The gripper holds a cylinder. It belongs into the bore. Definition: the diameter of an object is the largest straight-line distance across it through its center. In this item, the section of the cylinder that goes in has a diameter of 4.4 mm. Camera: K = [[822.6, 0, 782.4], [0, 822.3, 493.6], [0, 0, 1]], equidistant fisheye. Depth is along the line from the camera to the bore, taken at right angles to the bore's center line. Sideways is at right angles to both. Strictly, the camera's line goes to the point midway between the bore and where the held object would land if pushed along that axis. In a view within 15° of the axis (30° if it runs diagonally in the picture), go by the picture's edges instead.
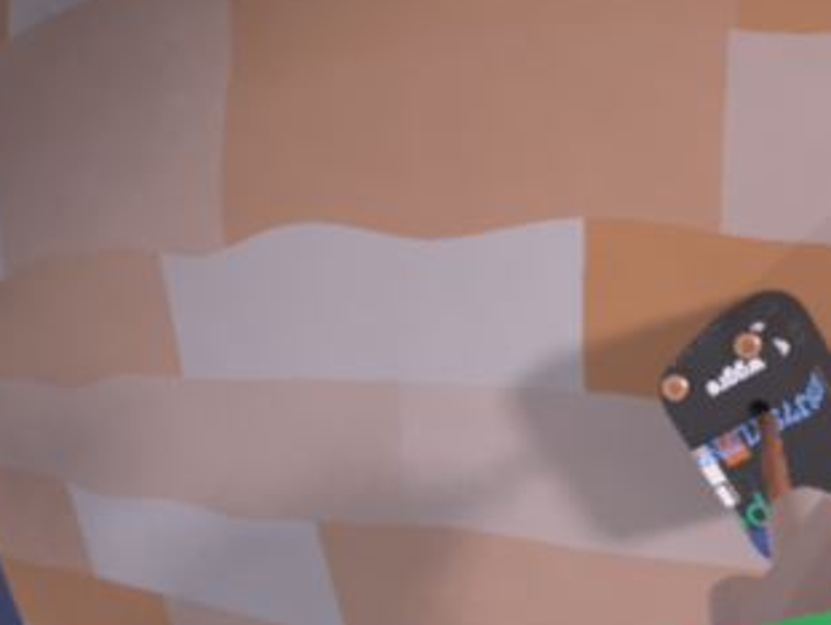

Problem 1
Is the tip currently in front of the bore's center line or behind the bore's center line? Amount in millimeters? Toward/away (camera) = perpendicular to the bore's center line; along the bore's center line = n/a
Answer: behind, 0.8 mm
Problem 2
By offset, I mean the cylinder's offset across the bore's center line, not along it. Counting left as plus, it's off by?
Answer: -2.3 mm
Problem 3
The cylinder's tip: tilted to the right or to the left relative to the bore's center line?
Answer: left
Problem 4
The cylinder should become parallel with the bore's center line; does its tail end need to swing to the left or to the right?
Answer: left
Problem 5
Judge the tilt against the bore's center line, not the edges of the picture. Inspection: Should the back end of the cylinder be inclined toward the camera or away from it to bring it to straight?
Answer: The back end should be inclined 4° toward the camera.
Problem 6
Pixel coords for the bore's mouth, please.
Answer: (758, 410)
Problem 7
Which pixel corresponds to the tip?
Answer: (766, 419)
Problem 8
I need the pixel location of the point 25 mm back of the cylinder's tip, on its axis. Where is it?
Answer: (778, 486)
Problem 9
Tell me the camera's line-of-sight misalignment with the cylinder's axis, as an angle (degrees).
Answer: 32°
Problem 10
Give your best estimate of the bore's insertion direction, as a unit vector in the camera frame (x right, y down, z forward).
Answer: [0.14, -0.42, 0.90]
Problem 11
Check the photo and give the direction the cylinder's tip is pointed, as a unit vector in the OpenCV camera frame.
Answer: [-0.11, -0.59, 0.80]
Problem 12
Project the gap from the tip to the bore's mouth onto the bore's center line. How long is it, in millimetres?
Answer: 0.7 mm
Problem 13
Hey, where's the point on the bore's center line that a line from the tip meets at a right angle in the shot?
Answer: (758, 411)
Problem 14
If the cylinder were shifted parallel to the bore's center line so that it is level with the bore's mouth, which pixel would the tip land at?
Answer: (766, 418)
